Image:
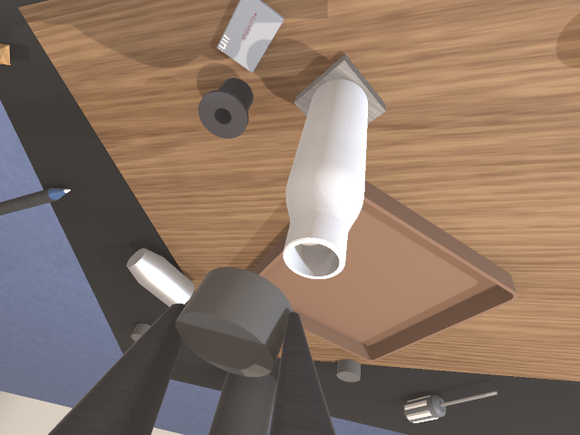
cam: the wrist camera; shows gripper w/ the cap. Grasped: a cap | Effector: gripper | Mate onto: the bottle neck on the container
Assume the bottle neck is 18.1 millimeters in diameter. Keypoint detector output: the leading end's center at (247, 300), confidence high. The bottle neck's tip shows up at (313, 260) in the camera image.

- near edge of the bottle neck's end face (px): (319, 239)
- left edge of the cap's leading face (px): (204, 283)
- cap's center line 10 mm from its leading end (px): (229, 335)
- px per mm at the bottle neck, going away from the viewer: 2.2
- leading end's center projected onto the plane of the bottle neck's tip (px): (265, 241)
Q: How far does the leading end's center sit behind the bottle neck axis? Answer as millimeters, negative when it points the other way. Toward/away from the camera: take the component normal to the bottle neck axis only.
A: -3.4
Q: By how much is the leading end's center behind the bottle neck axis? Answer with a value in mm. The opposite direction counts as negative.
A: -3.4
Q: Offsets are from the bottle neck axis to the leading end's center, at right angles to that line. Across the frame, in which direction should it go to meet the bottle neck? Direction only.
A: right
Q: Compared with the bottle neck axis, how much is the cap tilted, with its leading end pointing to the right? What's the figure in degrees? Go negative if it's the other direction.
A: +9
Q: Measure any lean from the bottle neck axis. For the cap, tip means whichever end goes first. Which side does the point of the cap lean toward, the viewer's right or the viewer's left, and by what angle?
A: The viewer's right, 9°
